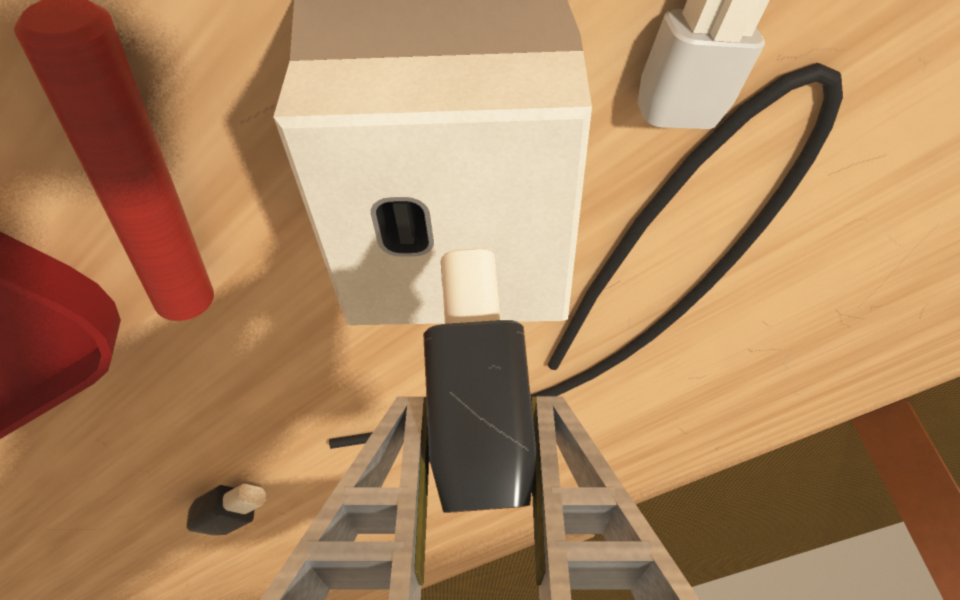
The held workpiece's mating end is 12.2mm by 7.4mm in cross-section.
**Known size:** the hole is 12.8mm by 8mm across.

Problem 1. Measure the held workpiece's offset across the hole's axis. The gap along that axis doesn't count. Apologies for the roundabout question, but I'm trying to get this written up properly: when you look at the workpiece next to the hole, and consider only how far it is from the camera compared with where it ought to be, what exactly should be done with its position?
Move it farther from the camera
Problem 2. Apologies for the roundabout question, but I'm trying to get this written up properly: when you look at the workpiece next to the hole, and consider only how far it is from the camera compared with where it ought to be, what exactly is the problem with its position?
It's too close to the camera
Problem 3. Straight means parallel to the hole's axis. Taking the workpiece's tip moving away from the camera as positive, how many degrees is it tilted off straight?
-18°
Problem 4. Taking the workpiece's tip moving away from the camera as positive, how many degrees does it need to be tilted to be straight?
18°
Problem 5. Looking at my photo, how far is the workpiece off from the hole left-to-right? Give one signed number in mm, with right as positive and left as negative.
+10.3 mm
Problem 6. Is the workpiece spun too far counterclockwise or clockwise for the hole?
Clockwise
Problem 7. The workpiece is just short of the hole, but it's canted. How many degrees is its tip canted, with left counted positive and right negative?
+6°
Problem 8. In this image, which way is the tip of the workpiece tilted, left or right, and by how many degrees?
Left, 6 degrees
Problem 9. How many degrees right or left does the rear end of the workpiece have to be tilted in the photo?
6° left.
